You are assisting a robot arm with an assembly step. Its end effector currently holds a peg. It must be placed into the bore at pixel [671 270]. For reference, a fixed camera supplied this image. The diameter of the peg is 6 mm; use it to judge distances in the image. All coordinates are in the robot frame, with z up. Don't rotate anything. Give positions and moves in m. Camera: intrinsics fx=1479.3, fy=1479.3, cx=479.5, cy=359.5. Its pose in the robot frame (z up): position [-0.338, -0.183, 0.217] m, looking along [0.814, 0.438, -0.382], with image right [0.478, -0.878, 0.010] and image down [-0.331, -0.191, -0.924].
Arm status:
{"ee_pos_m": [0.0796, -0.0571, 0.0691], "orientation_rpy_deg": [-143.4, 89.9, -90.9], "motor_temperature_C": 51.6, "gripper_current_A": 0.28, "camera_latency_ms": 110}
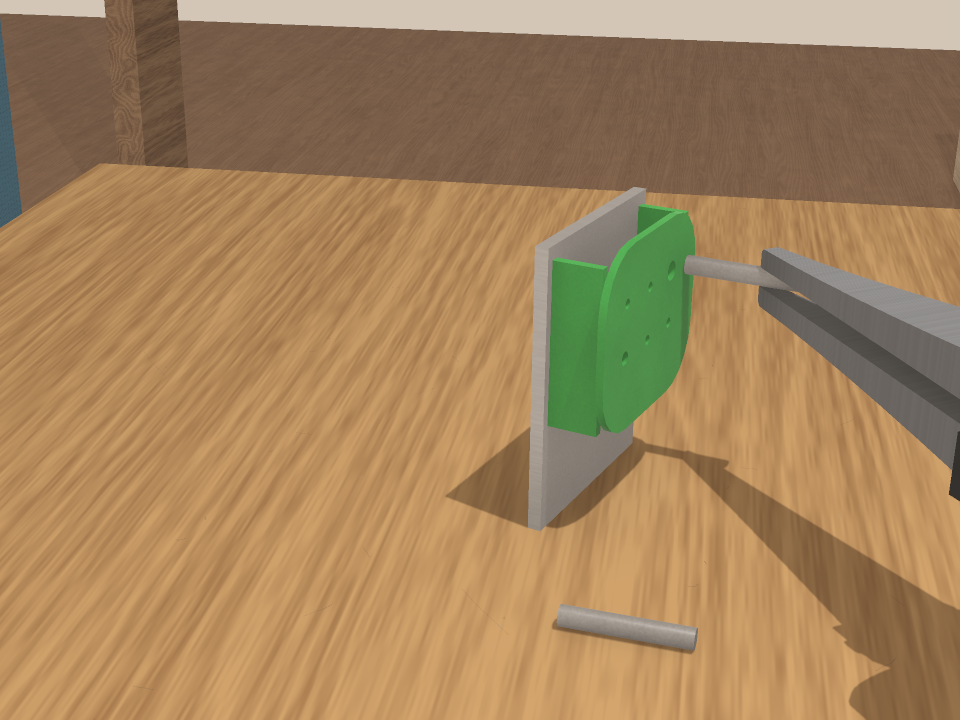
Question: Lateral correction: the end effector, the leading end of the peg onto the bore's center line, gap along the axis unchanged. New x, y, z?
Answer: [0.0671, -0.0571, 0.0707]
